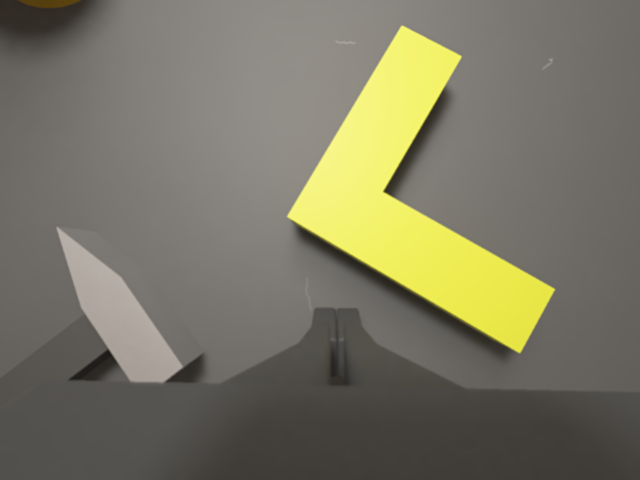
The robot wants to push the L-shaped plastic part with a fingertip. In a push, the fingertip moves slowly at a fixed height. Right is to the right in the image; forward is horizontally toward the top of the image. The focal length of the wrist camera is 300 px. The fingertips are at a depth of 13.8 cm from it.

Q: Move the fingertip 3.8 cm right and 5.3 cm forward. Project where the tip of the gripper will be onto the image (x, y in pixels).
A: (417, 208)

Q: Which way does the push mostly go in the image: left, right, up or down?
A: up

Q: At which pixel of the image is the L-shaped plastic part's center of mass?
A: (402, 199)

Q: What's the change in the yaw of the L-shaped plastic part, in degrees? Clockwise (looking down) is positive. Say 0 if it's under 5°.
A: -18
